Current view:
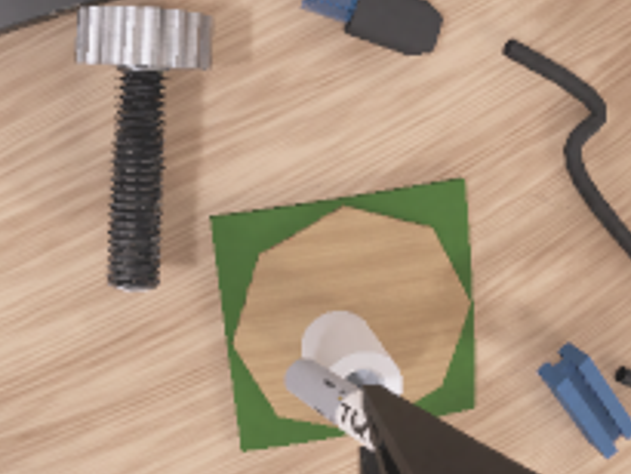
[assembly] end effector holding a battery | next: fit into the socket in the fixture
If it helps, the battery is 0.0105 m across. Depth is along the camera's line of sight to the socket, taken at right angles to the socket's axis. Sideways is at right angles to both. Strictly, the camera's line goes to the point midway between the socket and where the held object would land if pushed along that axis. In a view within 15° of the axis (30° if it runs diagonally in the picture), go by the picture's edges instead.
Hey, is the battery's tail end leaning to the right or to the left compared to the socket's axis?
Right
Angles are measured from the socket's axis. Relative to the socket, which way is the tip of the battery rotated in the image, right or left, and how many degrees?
Left, 20 degrees
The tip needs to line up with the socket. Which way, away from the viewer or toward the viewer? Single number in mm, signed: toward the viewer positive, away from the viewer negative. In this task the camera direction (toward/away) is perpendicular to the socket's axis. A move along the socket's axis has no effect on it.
-12.7
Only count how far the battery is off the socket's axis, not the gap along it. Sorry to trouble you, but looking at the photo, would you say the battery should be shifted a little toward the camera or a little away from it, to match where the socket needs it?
away
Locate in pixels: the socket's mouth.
(361, 390)
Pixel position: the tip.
(301, 375)
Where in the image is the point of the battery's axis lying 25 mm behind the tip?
(353, 410)
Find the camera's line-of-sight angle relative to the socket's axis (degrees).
28°
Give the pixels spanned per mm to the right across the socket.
3.7
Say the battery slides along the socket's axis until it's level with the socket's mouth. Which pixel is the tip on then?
(300, 373)
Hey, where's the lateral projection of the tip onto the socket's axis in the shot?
(362, 393)
